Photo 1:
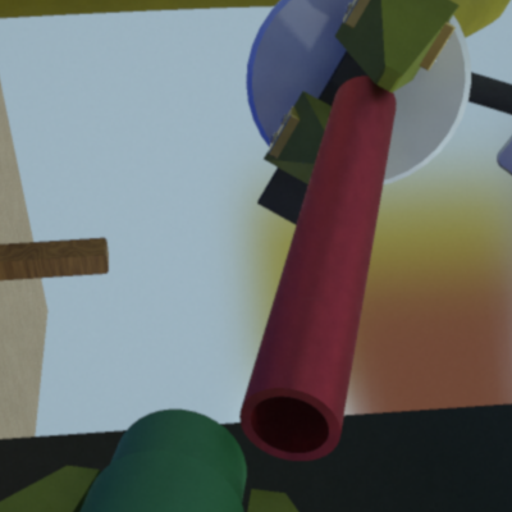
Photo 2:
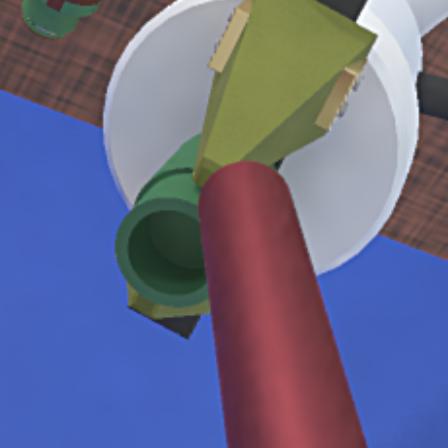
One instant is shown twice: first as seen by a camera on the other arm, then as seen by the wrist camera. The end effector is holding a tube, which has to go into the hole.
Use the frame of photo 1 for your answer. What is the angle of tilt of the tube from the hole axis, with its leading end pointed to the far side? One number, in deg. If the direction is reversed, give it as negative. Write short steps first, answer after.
Leading end at (289, 425)
50 mm back along its center line: (326, 269)
If it were straight, that would be at (299, 317)
The difference has a component of 56.8 px to the near side
At about 3.88 px/mm, that's 56.8 / 3.88 = 14.6 mm
Its rear end leans asin(14.6 / 50) = 17° that way, so its leading end points to the far side
Answer: 17
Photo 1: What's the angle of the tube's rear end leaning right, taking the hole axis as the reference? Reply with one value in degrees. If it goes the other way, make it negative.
4
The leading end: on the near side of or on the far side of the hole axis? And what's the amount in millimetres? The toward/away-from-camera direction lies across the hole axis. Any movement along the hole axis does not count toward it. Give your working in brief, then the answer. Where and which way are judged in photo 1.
Photo 1: leading end at (289, 425), hole at (180, 467)
Photo 2: leading end at (245, 205), hole at (172, 253)
Let g be the gap along the axis, d the offset away from photo 1's camera, and s the offset to the right in photo 1
s ≈ 18.8 mm
In photo 1 it looks 13.2 mm out along the axis: 0.57 g - 0.82 d + 0.08 s = 13.2
In photo 2 it looks 6.0 mm across the axis (right is positive): -0.96 d - 0.26 s = 6.0
Solving: g = 4.2 mm, d = -11.3 mm
Answer: 11.3 mm to the near side
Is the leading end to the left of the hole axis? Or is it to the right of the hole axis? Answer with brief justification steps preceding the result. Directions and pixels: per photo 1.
Leading end at (289, 425), hole at (180, 467)
Gap along the axis ≈ 4.3 mm
Pushed straight in, it lands at (288, 437)
Its miss has a component of 100.1 px right
Scale that way ≈ 5.34 px/mm
Offset = 100.1 / 5.34 = 18.7 mm
Answer: right
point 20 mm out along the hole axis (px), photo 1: (195, 414)
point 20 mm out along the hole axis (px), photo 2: (144, 289)
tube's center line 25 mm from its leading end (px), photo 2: (255, 253)
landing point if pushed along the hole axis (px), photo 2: (250, 198)
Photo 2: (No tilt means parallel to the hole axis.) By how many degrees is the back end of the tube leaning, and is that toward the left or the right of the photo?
17°, toward the right.
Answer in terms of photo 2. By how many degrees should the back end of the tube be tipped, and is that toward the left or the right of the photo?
17°, toward the left.
